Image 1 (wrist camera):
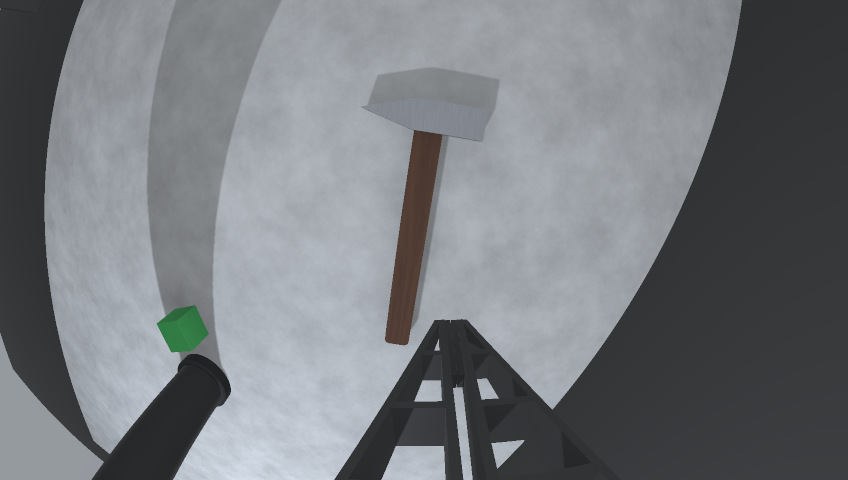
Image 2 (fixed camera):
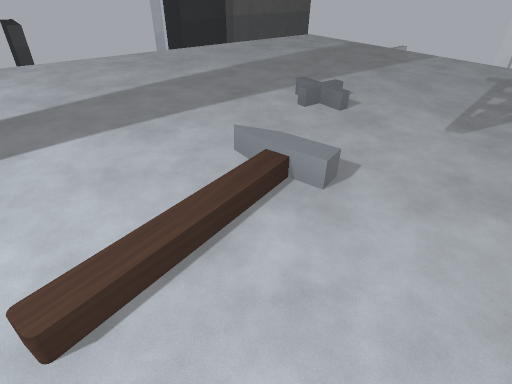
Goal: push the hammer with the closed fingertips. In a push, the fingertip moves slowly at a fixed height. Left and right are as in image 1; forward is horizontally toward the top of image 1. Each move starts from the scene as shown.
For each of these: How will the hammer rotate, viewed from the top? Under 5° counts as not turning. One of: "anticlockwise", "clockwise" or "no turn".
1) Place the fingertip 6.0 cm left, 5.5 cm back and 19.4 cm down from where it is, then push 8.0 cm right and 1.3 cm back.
anticlockwise
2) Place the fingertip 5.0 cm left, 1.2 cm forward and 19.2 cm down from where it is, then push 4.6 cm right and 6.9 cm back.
anticlockwise
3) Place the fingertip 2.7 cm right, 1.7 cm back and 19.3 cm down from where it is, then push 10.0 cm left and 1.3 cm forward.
clockwise
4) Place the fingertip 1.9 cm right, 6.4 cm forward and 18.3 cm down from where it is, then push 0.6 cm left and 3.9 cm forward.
anticlockwise
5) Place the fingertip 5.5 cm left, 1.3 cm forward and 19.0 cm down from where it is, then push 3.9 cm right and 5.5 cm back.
anticlockwise
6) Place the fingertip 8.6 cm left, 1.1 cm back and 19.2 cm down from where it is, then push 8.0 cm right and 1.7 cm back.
anticlockwise
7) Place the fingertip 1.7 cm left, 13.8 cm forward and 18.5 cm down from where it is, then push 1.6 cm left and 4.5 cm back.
anticlockwise
